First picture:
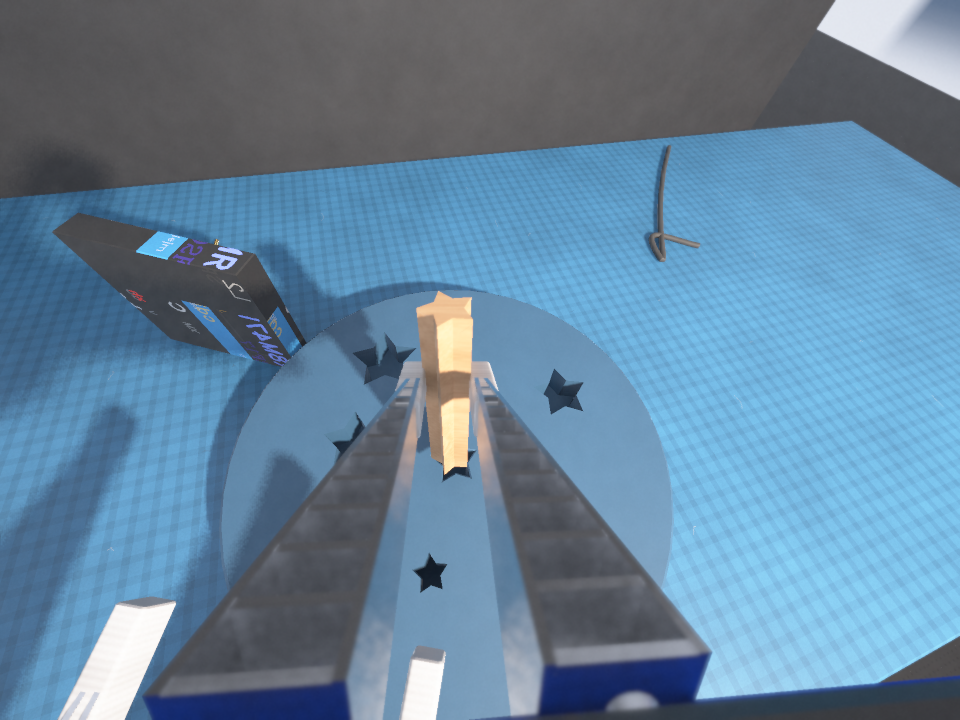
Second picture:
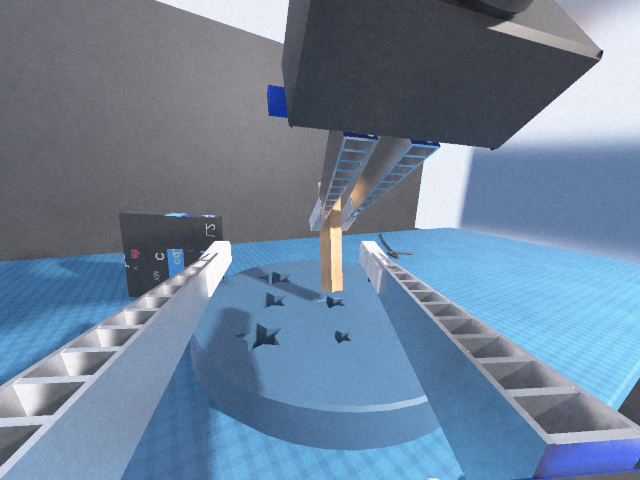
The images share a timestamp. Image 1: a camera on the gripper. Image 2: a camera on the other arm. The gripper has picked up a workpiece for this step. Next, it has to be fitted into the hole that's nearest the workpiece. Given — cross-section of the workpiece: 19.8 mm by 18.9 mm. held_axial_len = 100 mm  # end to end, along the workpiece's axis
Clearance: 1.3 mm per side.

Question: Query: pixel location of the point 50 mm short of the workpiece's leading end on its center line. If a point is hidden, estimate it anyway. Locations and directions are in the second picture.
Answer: x=330, y=236
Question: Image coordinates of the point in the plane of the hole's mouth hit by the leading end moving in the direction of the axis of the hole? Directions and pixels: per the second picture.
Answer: x=330, y=302
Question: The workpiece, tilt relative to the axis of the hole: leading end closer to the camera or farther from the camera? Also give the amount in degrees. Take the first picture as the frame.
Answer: closer, 12.2°
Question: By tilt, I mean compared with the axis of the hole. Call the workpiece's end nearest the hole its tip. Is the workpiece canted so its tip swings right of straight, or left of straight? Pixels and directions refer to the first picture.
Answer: Right
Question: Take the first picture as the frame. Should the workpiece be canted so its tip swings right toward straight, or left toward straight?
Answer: Left
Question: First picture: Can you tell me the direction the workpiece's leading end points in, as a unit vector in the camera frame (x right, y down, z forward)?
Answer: [-0.05, 0.70, 0.71]
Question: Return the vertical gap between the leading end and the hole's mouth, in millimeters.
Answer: 13 mm
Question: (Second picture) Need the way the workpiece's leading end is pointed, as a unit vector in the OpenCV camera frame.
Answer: [0.03, 1.00, 0.03]
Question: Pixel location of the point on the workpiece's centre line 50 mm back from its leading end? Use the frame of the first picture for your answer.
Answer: x=449, y=399
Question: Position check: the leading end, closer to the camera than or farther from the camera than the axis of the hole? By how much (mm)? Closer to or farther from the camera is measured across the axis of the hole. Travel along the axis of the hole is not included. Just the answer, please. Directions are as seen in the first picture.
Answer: closer, 3 mm
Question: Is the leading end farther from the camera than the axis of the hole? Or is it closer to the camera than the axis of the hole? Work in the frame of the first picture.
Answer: closer
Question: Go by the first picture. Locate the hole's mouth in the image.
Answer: x=454, y=459
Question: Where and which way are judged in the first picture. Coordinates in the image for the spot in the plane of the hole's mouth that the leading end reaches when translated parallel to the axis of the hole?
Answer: x=450, y=464
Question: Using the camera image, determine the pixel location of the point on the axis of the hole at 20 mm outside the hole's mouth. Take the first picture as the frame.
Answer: x=455, y=448
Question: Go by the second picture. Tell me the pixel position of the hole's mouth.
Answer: x=332, y=301
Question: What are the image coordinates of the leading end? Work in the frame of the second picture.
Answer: x=331, y=289
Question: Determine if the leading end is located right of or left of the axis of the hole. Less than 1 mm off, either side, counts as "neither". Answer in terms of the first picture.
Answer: left
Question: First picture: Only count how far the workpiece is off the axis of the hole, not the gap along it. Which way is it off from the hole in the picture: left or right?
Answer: Left
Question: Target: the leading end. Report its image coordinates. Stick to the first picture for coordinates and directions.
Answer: x=450, y=457
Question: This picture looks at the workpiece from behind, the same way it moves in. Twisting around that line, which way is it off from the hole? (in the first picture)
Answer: Counterclockwise.
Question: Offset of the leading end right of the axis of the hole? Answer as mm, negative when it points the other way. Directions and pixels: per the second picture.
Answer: -1
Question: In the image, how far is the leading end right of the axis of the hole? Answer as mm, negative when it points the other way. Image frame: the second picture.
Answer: -1
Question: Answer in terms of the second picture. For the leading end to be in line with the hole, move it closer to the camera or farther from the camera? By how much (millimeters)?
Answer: farther, 3 mm
